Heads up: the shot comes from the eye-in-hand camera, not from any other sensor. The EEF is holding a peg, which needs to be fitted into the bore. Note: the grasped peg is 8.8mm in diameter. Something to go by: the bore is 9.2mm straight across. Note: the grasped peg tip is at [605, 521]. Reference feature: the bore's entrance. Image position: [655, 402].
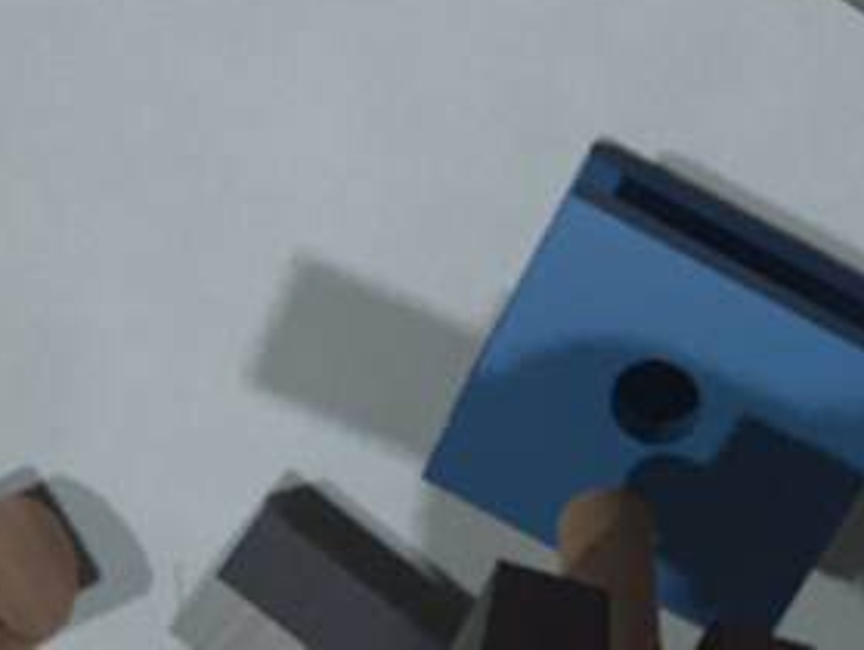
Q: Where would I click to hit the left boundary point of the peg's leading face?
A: [564, 517]
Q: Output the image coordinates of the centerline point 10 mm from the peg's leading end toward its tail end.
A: [608, 604]
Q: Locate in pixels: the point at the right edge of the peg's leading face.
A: [645, 525]
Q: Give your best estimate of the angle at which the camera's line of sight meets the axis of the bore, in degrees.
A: 29 deg
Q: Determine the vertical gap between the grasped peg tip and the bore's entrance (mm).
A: 7.1 mm
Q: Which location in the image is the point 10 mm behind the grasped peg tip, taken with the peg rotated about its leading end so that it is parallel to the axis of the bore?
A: [590, 587]
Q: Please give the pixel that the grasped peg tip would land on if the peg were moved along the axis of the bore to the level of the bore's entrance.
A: [614, 479]
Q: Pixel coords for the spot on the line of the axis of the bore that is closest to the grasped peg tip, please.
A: [648, 440]
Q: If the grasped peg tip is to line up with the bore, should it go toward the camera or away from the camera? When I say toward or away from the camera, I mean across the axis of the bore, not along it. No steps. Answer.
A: Toward
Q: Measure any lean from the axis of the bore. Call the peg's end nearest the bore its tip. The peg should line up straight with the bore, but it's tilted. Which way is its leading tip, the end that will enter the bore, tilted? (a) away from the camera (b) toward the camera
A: b
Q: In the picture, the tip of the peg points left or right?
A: left
